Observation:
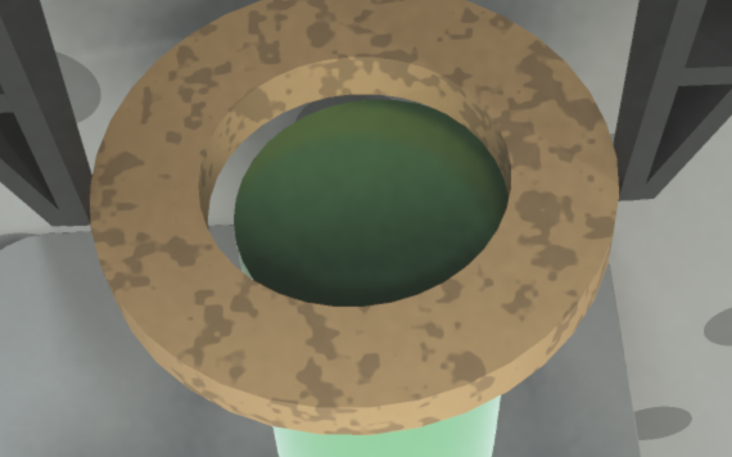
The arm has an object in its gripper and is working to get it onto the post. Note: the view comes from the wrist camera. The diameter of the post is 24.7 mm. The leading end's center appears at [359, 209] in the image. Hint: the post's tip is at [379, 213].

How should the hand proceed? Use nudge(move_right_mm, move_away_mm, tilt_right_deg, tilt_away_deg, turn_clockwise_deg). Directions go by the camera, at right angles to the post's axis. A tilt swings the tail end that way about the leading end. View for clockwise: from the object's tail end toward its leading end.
nudge(1.7, 0.2, 2, -1, 0)

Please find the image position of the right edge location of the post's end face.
[523, 208]

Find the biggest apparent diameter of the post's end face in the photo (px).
290

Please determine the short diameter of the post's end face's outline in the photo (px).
238

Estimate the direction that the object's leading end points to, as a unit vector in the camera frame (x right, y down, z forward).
[0.00, 0.51, 0.86]

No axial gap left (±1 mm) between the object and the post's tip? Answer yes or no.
Yes

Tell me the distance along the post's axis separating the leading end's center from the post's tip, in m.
0.0010

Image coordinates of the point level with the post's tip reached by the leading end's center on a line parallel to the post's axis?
[359, 216]

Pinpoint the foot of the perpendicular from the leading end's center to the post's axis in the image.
[379, 206]
